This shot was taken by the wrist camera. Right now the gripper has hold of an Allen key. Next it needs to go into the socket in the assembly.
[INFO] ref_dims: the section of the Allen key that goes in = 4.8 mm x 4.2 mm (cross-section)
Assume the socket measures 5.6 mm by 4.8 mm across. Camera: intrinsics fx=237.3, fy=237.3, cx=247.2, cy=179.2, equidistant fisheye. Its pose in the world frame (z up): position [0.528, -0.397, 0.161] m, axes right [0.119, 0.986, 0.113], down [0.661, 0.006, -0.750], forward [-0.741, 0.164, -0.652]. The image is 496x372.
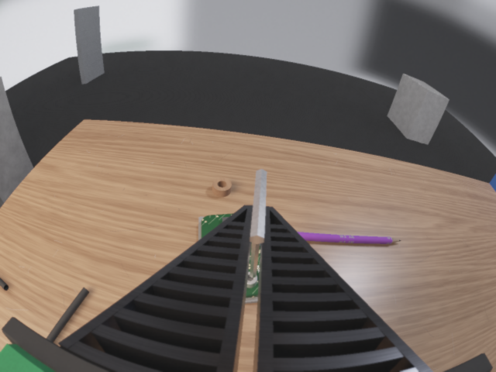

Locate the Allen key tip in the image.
(252, 275)

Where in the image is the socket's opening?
(250, 277)

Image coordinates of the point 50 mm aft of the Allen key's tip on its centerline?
(256, 229)

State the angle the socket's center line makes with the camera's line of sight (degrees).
25°

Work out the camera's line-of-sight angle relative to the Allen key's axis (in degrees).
26°

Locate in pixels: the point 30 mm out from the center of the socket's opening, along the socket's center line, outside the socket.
(251, 255)

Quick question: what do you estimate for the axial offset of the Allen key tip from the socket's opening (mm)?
4 mm

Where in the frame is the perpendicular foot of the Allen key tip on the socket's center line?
(250, 274)

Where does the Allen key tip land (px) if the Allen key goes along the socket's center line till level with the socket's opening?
(252, 277)

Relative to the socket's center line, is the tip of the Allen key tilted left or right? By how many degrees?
0°

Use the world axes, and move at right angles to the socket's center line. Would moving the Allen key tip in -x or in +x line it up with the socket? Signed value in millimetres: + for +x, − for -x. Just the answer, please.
0

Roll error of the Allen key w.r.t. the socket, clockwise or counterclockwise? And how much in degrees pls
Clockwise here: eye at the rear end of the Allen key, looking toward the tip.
Hard to tell from this view: somewhere between 16° clockwise and 21° counterclockwise. I'd look again from closer, or from another side.

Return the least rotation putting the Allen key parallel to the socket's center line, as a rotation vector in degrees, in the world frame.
[1, 1, 0]

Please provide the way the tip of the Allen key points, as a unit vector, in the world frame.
[0.01, 0.09, -1.00]

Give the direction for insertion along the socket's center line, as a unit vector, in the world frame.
[0.00, 0.10, -0.99]
